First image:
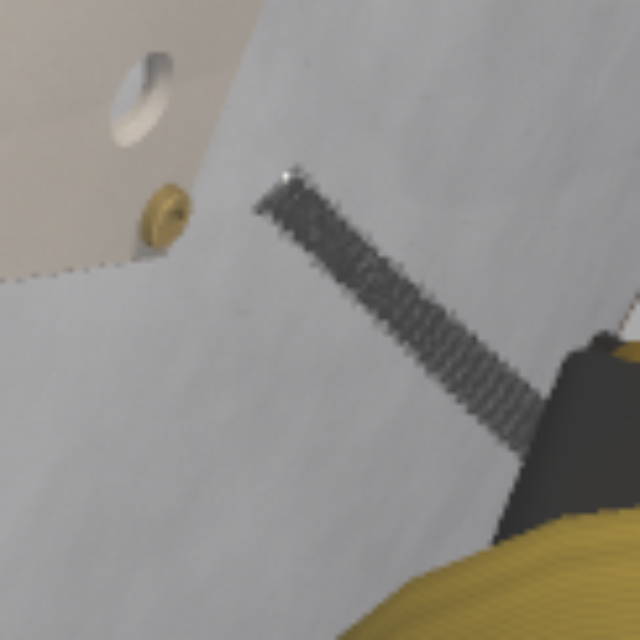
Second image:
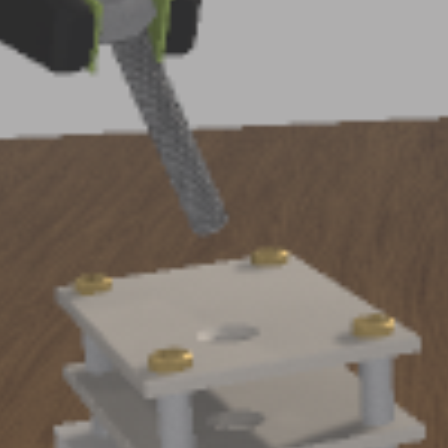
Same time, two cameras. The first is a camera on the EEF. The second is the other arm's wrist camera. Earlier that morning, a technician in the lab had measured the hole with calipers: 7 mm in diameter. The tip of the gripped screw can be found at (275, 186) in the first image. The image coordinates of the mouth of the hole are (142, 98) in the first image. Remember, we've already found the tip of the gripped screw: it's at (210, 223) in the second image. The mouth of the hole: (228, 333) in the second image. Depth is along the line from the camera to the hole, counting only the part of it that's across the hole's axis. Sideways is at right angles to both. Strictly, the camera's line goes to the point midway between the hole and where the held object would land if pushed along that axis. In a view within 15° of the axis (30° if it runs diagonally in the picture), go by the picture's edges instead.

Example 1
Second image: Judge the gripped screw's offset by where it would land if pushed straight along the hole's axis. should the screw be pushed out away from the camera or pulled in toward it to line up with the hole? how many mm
pulled in toward the camera, 2.6 mm
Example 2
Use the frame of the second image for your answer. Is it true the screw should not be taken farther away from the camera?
Yes
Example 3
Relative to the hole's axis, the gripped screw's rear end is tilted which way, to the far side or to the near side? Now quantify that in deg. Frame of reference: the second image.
near side, 20 degrees
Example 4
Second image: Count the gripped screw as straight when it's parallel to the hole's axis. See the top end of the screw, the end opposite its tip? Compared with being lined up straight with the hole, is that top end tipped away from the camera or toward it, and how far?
Toward the camera, 20 degrees.
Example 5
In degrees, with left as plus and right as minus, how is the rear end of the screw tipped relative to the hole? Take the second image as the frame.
+16°
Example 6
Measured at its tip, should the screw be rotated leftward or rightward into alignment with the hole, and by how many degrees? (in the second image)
Leftward, 16°
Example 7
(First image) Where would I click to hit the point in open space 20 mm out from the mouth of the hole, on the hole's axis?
(322, 193)
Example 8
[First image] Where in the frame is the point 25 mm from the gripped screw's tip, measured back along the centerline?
(486, 386)
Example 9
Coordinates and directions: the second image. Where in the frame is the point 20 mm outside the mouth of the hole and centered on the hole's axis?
(218, 207)
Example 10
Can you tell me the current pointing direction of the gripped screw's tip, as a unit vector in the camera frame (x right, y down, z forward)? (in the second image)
[0.32, 0.77, 0.55]
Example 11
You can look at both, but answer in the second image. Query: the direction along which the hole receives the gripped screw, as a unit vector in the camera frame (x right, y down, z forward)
[0.07, 0.97, 0.23]
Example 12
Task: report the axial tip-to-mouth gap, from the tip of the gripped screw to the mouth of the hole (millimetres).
16.9 mm
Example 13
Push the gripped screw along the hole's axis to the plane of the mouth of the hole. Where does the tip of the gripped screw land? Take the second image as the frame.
(218, 329)
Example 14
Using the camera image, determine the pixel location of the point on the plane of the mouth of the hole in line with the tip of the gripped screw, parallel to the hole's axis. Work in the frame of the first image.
(123, 105)
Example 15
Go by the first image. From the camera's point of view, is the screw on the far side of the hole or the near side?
The near side
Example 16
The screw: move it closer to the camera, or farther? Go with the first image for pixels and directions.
Farther
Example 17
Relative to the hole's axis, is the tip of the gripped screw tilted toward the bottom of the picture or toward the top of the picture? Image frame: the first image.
up
